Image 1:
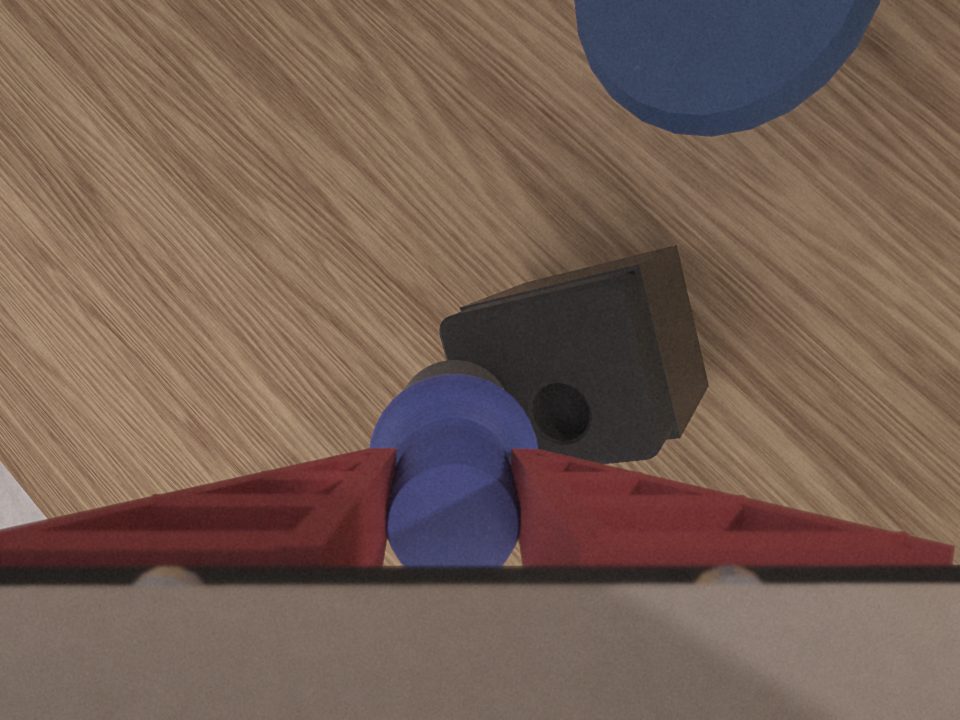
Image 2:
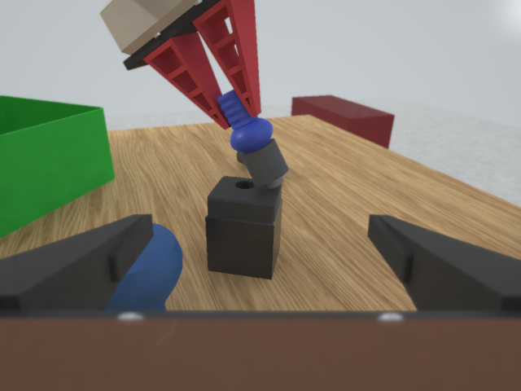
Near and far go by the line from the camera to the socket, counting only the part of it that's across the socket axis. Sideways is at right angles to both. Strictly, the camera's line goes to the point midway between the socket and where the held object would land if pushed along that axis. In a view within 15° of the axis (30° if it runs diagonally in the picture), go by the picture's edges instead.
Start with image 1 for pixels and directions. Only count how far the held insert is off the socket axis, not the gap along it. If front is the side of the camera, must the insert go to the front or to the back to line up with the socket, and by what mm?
To the front, 17.5 mm.
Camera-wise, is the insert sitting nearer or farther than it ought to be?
farther
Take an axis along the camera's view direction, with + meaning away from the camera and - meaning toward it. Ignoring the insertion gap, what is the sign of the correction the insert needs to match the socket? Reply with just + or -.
-
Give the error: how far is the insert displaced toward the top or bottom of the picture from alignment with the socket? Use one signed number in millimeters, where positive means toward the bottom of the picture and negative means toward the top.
-14.3 mm
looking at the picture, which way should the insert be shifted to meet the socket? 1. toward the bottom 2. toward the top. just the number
1
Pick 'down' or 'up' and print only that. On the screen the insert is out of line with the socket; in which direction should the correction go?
down
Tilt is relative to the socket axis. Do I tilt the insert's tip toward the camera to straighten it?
Yes.
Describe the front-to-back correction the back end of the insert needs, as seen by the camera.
Leaning away from the camera
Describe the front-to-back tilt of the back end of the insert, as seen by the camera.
Leaning toward the camera
